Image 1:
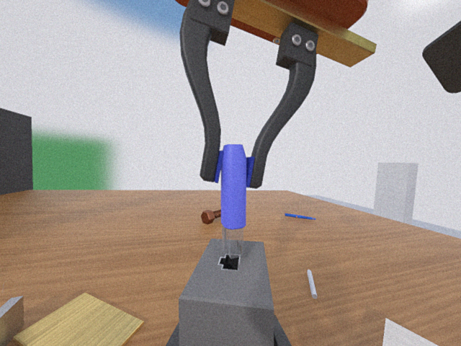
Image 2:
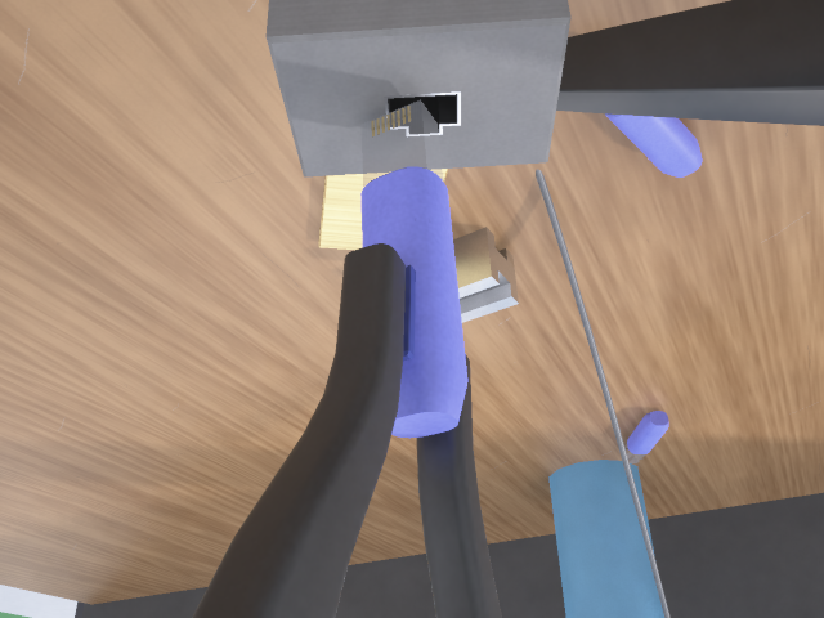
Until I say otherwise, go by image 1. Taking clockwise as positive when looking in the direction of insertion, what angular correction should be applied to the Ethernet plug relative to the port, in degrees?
24.3°

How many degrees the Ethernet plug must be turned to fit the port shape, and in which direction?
24.3° clockwise

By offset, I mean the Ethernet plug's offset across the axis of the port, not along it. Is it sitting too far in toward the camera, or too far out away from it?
Too far out away from it

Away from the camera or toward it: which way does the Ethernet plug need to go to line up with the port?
toward

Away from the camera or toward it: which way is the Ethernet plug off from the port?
away

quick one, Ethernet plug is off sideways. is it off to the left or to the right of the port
to the right

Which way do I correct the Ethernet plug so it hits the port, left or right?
left

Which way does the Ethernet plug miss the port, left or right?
right
